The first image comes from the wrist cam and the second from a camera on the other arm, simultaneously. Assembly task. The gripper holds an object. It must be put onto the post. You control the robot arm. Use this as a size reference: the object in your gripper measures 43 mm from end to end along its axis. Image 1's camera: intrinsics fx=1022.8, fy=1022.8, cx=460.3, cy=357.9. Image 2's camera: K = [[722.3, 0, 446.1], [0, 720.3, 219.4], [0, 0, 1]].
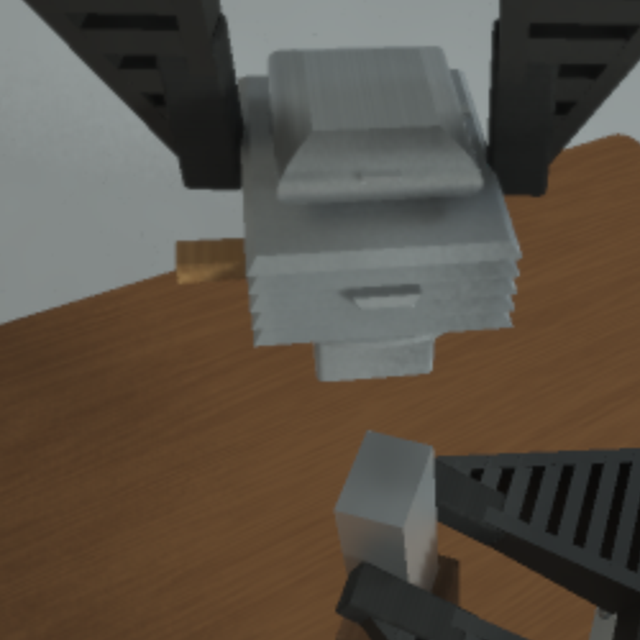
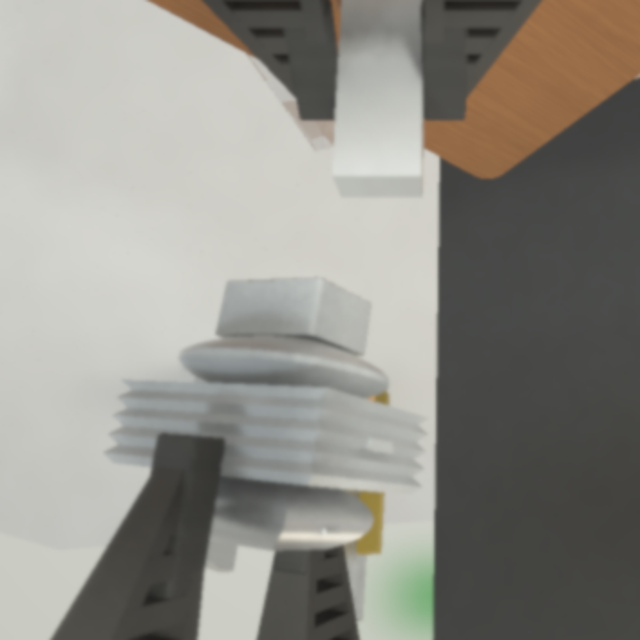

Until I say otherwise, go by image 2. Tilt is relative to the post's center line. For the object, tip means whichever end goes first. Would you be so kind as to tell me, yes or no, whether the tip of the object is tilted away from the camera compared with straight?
Yes
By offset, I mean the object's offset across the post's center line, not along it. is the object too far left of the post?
yes
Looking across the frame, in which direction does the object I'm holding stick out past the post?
To the left.
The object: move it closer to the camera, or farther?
Closer
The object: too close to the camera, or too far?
Too far
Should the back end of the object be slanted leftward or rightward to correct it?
It should be slanted rightward.
